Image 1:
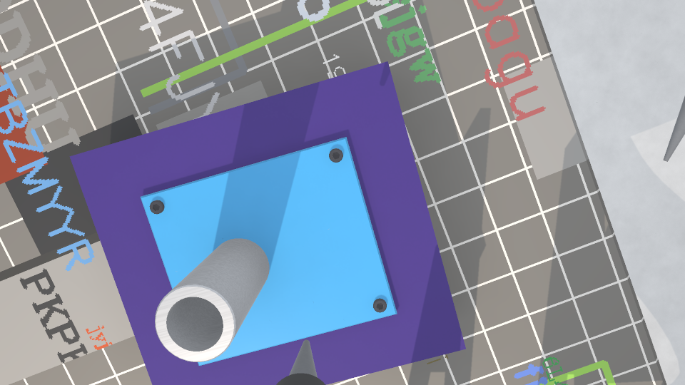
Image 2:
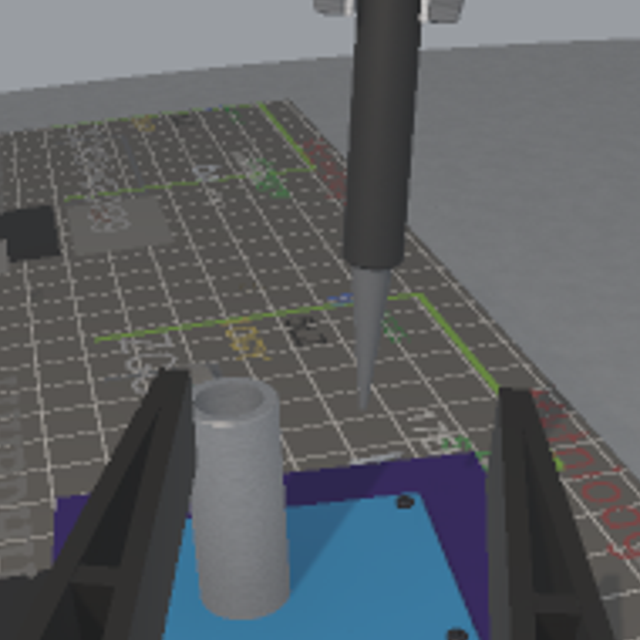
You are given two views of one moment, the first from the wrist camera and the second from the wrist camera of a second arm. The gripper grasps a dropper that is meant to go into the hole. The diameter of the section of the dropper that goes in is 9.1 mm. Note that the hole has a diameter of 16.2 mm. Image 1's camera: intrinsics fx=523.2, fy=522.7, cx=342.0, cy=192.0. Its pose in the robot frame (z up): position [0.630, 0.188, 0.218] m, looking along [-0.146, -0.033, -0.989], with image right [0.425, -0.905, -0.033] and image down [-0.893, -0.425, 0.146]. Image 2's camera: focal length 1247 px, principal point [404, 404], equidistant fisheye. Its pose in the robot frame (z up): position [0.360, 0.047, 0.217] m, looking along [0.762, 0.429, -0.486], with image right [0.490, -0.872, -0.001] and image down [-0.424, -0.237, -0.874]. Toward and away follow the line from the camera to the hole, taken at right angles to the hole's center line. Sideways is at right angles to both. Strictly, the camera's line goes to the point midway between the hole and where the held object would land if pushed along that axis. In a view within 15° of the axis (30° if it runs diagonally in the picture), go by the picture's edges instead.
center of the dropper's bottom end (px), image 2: [362, 408]
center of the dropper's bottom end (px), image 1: [306, 342]
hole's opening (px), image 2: [229, 399]
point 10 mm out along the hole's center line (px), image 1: [182, 339]
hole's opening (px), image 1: [194, 324]
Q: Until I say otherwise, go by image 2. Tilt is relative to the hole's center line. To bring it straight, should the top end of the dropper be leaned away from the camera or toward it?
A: Lean it 4 degrees toward the camera.
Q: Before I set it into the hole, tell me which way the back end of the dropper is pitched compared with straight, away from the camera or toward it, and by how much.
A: Away from the camera by 4°
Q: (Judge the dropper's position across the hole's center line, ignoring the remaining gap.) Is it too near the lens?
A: Yes
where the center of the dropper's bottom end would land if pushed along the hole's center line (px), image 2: [363, 413]
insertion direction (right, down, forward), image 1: [0.03, -0.15, 0.99]
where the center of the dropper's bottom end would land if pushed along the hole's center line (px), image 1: [306, 340]
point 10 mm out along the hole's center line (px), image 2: [226, 360]
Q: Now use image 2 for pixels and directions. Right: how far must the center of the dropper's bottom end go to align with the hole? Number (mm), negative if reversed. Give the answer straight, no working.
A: -30.3
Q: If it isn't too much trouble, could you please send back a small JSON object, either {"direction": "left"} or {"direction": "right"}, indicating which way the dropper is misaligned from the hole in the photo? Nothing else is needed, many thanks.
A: {"direction": "right"}
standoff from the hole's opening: 1.4 mm
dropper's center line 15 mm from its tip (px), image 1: [304, 364]
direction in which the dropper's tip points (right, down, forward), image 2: [-0.07, 0.90, 0.42]
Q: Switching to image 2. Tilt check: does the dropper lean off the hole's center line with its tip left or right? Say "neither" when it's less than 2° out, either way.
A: left
